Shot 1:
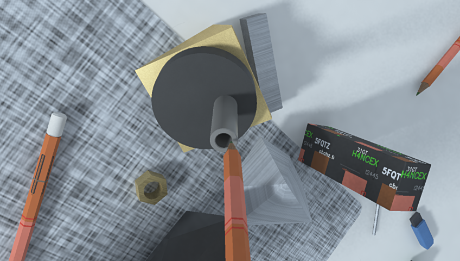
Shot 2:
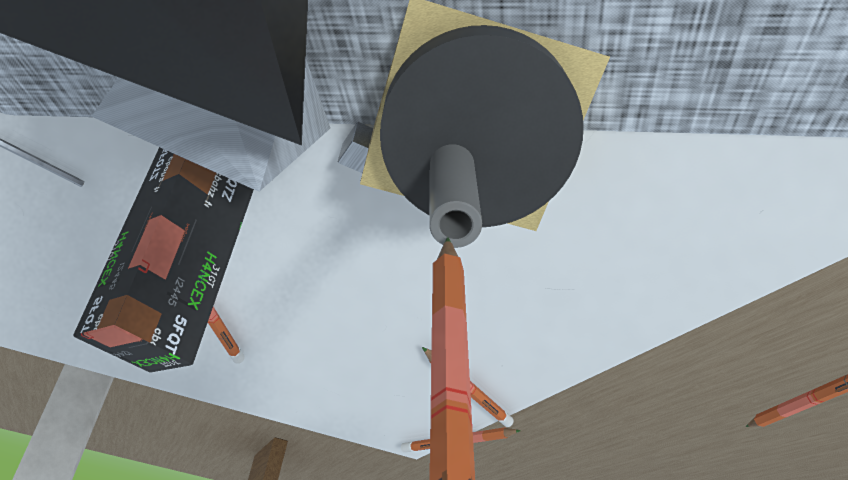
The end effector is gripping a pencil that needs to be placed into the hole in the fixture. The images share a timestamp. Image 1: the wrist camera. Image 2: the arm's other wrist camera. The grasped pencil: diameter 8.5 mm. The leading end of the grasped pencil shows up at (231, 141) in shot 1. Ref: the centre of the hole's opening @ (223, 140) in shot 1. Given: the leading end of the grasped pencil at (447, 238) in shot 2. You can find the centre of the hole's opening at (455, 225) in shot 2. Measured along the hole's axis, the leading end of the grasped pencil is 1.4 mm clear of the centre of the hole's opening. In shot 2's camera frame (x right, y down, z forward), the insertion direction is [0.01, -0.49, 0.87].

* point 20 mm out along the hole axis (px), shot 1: (222, 162)
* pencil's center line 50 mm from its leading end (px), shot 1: (234, 203)
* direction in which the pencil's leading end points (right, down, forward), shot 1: [-0.03, -0.47, 0.88]
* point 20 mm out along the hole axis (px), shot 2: (458, 263)
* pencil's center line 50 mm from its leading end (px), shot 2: (450, 359)
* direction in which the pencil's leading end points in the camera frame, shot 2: [0.02, -0.52, 0.85]
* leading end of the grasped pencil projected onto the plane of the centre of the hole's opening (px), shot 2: (447, 236)
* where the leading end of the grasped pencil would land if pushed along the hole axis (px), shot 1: (231, 140)
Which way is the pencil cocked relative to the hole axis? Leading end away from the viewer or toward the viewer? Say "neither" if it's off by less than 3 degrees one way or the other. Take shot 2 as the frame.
neither
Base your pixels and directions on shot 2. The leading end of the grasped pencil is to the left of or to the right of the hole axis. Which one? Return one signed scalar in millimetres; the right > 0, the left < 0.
-2.4
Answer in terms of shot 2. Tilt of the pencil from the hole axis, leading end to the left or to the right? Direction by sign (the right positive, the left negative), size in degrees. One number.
1
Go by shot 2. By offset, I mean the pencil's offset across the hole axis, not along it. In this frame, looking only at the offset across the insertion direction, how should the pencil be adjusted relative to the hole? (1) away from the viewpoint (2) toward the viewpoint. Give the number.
2
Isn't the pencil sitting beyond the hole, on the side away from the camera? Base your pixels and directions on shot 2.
Yes
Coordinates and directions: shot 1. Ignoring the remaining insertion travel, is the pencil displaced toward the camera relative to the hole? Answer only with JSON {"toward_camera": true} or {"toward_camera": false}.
{"toward_camera": true}
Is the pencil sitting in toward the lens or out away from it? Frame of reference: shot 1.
in
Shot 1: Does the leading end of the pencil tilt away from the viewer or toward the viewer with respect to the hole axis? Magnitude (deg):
away, 1 degree
